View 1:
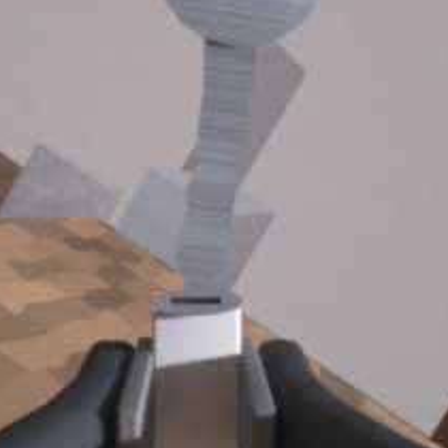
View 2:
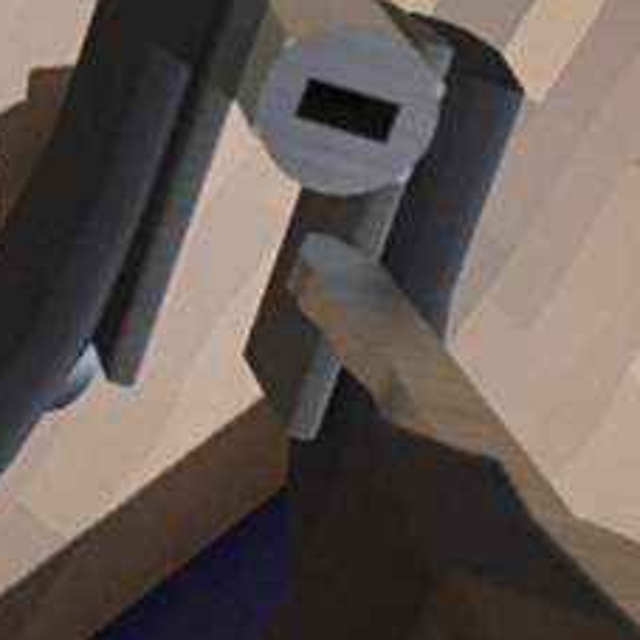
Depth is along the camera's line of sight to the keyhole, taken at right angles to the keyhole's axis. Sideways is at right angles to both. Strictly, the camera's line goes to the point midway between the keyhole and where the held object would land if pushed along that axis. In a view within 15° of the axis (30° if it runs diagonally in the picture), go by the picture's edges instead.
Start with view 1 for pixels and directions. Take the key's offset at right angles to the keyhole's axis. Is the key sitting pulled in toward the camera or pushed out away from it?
Pulled in toward the camera, 8.7 mm.

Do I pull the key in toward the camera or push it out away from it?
Push it out away from the camera, 8.7 mm.

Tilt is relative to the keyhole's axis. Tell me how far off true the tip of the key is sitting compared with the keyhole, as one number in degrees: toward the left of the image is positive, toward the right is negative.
8°

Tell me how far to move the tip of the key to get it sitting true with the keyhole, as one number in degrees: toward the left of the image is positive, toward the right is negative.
-8°

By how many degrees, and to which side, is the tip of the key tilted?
8° to the left
